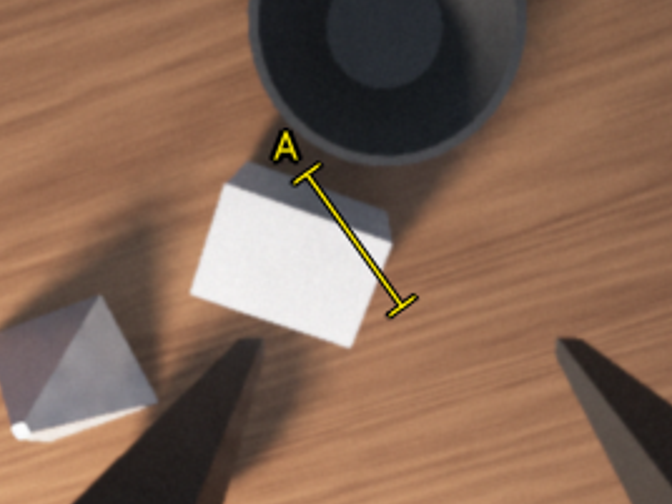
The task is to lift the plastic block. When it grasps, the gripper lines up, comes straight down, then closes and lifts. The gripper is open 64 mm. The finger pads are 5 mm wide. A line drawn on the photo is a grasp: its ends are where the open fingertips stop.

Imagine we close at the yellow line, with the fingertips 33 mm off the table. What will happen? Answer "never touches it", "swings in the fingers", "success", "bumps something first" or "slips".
slips
